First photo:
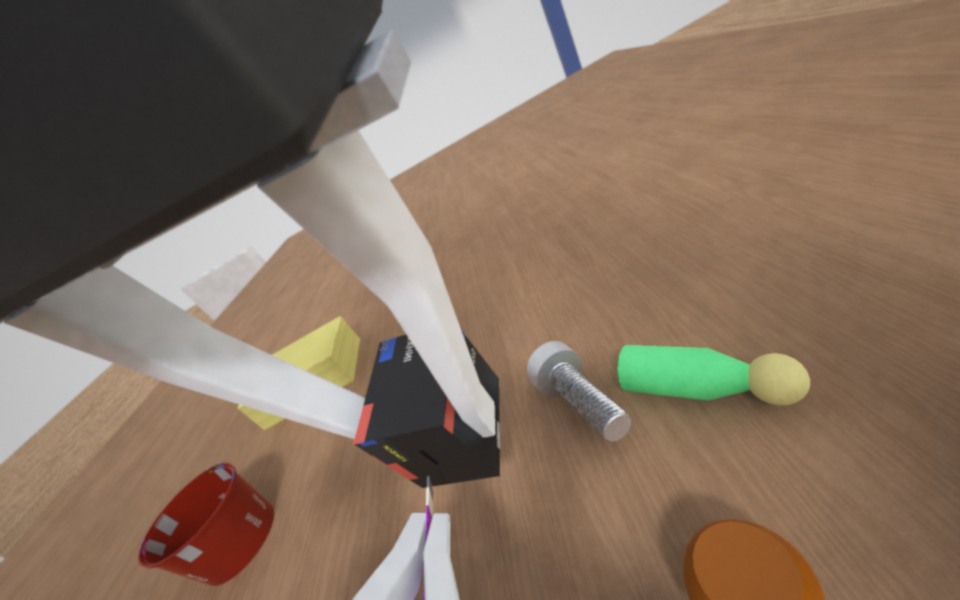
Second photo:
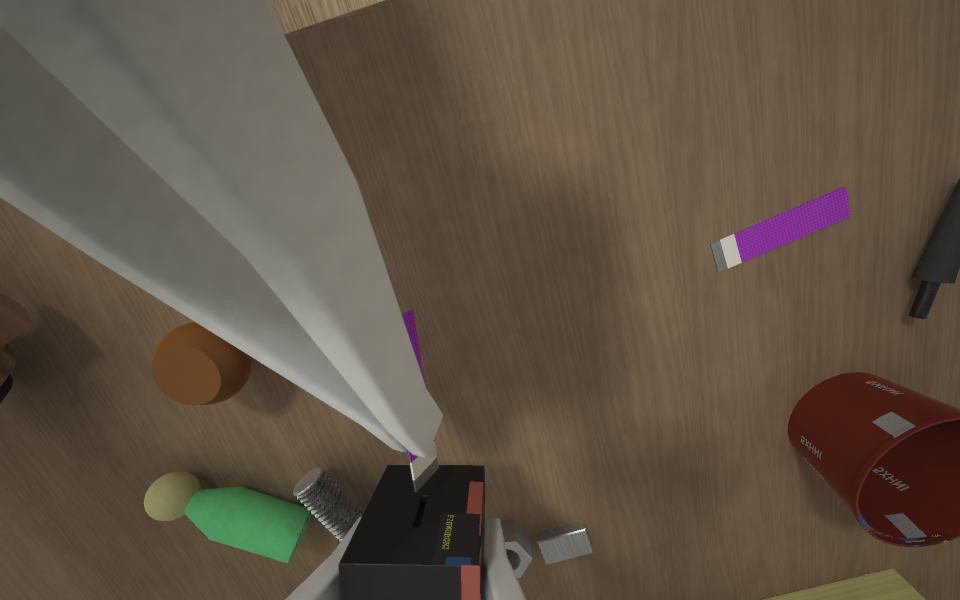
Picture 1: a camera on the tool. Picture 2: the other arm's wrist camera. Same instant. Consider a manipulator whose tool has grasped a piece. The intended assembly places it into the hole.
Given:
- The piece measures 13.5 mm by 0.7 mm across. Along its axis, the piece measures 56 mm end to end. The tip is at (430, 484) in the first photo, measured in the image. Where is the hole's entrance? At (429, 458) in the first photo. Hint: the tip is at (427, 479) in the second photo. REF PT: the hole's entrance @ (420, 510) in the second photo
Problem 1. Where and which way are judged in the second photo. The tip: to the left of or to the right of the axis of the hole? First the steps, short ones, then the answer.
Tip at (427, 479), hole at (420, 510)
Gap along the axis ≈ 7.7 mm
Pushed straight in, it lands at (428, 500)
Its miss has a component of 8.1 px to the right
Scale that way ≈ 3.13 px/mm
Offset = 8.1 / 3.13 = 2.6 mm
Answer: right

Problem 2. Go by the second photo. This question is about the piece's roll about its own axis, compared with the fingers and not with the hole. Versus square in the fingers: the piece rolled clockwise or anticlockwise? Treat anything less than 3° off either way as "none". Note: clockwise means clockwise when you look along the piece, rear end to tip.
none

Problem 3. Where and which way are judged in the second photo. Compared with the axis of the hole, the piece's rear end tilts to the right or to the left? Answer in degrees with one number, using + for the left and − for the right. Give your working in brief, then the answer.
Tip at (427, 479)
10 mm back along its center line: (422, 451)
If it were straight, that would be at (426, 450)
The difference has a component of 3.7 px to the left
At about 3.12 px/mm, that's 3.7 / 3.12 = 1.2 mm
Its rear end leans asin(1.2 / 10) = 7° that way, so its tip points to the right
Answer: 7

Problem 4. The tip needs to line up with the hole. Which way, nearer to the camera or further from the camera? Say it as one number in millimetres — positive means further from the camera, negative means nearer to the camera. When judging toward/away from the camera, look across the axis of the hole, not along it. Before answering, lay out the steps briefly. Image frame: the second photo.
The second photo: tip at (427, 479), hole at (420, 510)
The first photo: tip at (430, 484), hole at (429, 458)
Let g be the gap along the axis, d the offset away from the second photo's camera, and s the offset to the right in the second photo
s ≈ 2.6 mm
In the second photo it looks 8.7 mm out along the axis: 0.81 g + 0.58 d - 0.01 s = 8.7
In the first photo it looks 1.3 mm across the axis (right is positive): 0.71 d - 0.71 s = 1.3
Solving: g = 7.6 mm, d = 4.4 mm
Answer: -4.4

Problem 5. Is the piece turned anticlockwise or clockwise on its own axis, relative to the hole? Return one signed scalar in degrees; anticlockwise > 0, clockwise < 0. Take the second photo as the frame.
-23
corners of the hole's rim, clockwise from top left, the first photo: (417, 451), (422, 450), (441, 465), (437, 466)
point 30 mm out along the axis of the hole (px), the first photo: (419, 549)
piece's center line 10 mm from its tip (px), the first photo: (429, 512)
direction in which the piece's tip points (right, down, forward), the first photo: [-0.07, -0.66, 0.75]
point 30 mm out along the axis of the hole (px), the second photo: (416, 421)
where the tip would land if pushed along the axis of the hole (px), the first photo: (432, 463)
